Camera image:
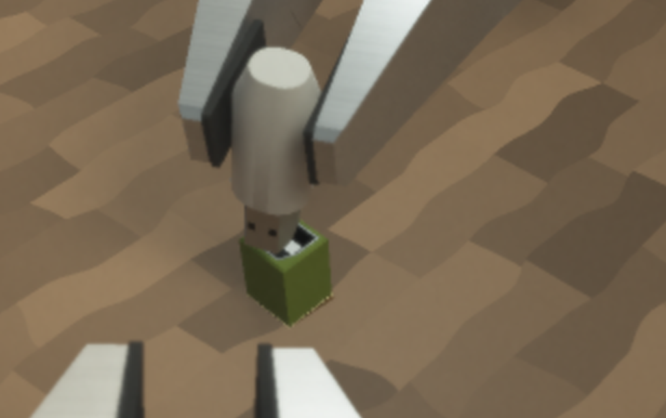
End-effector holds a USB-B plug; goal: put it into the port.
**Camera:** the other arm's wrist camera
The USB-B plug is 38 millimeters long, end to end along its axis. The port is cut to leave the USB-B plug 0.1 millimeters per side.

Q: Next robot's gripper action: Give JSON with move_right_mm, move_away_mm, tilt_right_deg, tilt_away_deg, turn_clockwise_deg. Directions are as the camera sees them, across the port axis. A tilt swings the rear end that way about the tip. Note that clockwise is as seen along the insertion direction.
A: {"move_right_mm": 2.3, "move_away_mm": 2.0, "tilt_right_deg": -6, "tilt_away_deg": 9, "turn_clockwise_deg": 27}
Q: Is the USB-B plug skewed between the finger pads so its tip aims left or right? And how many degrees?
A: left, 10°
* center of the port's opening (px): (283, 238)
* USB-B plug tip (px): (268, 232)
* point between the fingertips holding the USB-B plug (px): (259, 151)
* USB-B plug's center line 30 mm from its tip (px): (276, 109)
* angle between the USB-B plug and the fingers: 93°
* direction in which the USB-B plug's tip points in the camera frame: [-0.02, 0.56, 0.83]
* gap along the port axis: 3.7 mm
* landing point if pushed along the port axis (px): (270, 248)
